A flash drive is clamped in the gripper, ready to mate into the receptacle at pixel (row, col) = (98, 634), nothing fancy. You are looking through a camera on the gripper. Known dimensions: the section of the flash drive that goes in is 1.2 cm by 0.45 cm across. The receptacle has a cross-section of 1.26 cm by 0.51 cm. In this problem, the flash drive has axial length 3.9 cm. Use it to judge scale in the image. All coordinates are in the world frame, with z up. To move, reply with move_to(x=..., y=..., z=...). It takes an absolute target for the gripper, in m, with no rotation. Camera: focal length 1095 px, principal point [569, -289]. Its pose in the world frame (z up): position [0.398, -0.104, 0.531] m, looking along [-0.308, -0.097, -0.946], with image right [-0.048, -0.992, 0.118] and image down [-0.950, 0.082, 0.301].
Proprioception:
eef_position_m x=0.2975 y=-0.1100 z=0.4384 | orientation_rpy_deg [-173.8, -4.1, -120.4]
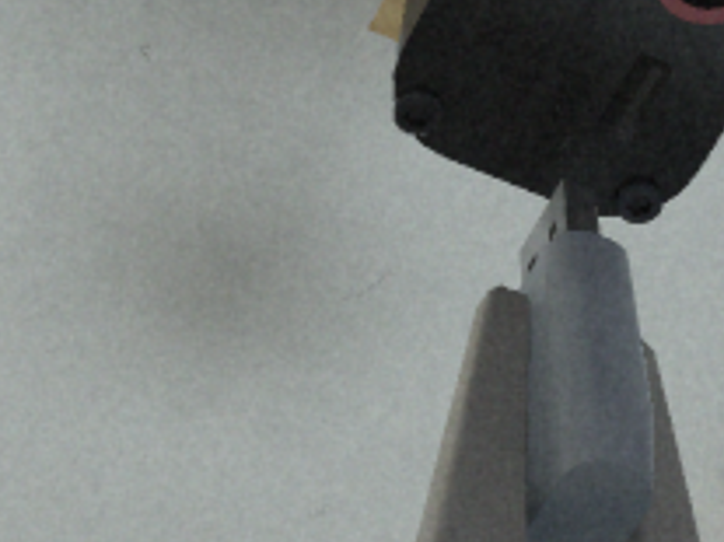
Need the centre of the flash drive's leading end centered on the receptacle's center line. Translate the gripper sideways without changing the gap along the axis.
move_to(x=0.3080, y=-0.1209, z=0.4387)
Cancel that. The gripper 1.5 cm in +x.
move_to(x=0.3125, y=-0.1100, z=0.4384)
